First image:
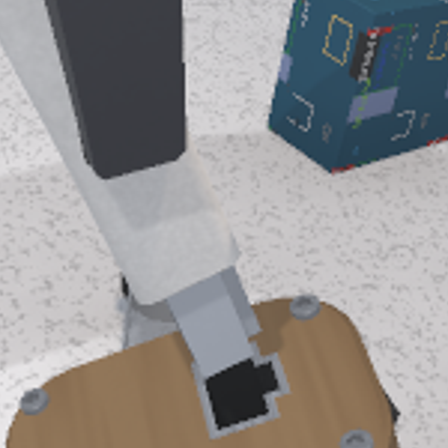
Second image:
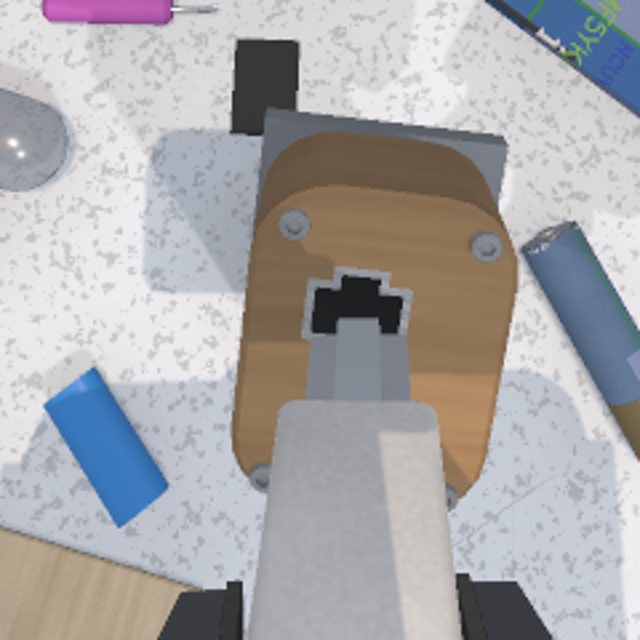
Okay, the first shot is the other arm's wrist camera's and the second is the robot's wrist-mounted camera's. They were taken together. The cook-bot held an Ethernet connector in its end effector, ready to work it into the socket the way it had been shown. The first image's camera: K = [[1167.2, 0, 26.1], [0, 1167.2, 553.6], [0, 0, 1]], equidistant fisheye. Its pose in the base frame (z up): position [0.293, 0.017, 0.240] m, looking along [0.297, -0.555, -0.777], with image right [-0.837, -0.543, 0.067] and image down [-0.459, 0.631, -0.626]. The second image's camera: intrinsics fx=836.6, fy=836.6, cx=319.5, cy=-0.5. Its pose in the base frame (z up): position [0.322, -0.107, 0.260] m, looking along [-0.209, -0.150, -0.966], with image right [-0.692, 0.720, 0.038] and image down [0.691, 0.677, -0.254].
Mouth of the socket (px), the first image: (234, 389)
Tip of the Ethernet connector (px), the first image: (214, 340)
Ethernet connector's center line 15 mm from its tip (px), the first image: (172, 249)
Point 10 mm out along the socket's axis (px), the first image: (212, 335)
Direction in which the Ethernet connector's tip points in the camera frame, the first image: [0.42, 0.57, 0.71]
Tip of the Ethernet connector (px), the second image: (359, 356)
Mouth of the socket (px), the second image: (356, 314)
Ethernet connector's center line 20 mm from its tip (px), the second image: (357, 486)
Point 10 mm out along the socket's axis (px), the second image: (358, 361)
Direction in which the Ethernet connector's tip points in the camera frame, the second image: [0.05, -0.23, 0.97]
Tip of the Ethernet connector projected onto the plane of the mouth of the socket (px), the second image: (357, 314)
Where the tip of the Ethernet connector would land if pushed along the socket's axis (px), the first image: (234, 389)

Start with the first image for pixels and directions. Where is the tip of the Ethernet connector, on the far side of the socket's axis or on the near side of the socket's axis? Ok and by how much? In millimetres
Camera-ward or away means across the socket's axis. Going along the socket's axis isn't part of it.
0.1 mm to the near side

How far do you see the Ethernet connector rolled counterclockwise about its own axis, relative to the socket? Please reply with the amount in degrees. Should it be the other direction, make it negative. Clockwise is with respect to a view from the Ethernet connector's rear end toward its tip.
8

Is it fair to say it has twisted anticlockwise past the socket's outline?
Yes

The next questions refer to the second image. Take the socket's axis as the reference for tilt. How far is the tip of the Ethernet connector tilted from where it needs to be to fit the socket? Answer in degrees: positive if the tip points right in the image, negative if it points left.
+2°

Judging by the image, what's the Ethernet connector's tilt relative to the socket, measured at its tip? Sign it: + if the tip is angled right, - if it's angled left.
2°

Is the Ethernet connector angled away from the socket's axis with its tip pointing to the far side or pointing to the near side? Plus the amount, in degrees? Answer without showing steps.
1° to the near side
